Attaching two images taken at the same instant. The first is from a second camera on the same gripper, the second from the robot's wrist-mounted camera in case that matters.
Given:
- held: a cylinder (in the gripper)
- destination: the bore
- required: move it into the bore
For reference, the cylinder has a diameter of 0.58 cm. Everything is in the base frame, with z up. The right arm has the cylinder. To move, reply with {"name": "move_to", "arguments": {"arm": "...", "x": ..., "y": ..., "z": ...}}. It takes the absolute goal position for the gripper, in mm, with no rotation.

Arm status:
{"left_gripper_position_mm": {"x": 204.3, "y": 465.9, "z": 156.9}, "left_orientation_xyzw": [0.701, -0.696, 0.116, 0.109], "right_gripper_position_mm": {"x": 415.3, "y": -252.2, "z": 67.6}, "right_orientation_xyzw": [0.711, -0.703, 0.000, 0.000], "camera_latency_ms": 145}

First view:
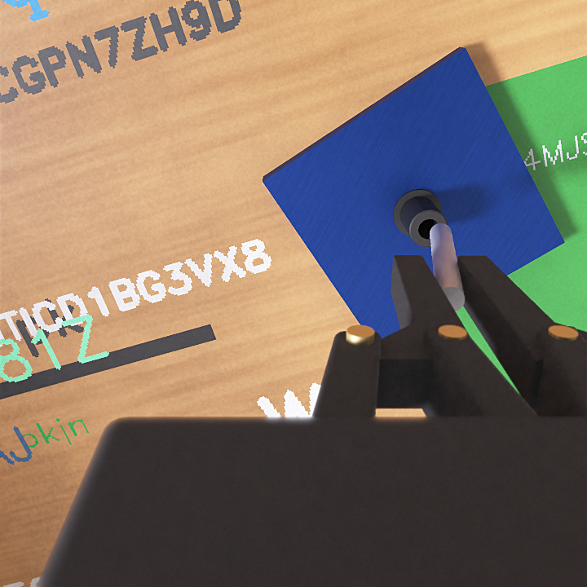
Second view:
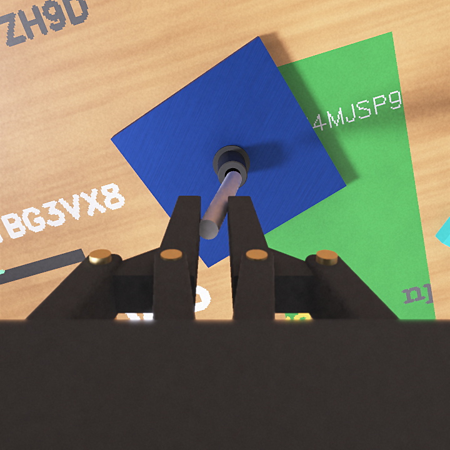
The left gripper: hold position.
{"name": "move_to", "arguments": {"arm": "left", "x": 204.3, "y": 465.9, "z": 156.9}}

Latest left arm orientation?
[0.701, -0.696, 0.116, 0.109]
